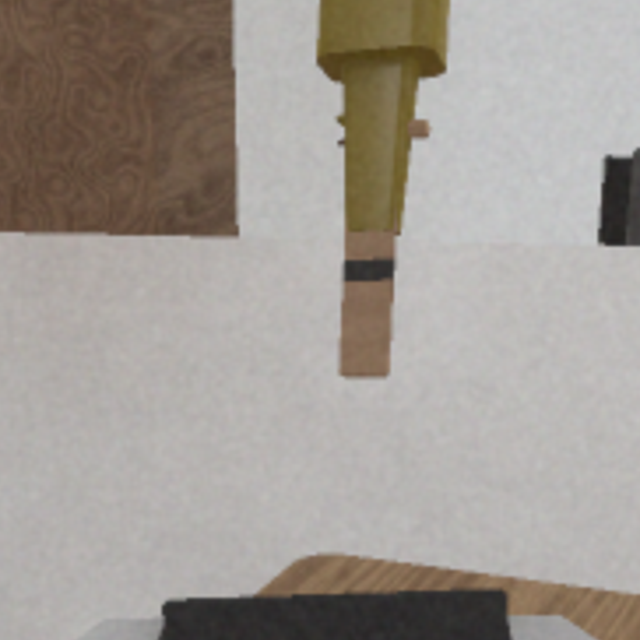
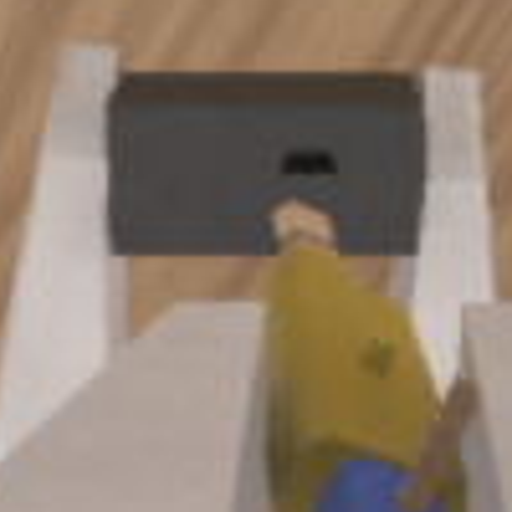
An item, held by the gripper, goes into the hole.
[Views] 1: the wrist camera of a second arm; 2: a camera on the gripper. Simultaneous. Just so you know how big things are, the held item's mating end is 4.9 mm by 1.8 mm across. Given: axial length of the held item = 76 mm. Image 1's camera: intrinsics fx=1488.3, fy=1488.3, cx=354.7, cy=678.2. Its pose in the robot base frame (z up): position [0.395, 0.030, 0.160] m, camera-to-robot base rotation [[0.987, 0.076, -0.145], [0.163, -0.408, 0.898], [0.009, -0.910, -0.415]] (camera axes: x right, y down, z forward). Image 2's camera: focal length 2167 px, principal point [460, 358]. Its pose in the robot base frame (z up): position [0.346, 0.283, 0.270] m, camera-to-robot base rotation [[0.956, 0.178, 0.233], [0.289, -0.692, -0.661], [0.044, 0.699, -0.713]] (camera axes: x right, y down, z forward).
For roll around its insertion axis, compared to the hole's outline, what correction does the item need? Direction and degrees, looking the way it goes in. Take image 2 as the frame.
Counterclockwise 23°
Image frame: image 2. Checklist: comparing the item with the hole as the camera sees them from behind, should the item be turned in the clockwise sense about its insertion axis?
No
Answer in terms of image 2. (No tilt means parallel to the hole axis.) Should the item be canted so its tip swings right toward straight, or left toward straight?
Right
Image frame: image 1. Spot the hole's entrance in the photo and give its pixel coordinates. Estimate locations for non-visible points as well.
[376, 601]
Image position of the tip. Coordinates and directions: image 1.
[366, 376]
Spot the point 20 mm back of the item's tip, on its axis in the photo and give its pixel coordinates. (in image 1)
[376, 160]
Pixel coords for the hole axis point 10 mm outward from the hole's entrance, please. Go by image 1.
[371, 492]
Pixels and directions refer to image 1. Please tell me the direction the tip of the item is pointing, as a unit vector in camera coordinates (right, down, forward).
[-0.05, 1.00, -0.01]
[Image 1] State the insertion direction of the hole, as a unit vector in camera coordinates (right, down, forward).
[0.04, 1.00, -0.03]
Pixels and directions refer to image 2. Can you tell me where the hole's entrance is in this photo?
[309, 162]
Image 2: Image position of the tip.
[303, 217]
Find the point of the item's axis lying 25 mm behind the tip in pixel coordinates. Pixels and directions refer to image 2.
[326, 308]
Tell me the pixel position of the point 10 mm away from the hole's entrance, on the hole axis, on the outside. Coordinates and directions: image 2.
[306, 187]
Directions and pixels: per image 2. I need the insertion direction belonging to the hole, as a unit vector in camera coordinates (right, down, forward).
[-0.05, -0.31, 0.95]
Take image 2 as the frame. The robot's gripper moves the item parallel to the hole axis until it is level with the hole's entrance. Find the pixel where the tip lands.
[308, 163]
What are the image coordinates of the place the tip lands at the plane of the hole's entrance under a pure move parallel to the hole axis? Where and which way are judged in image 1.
[375, 600]
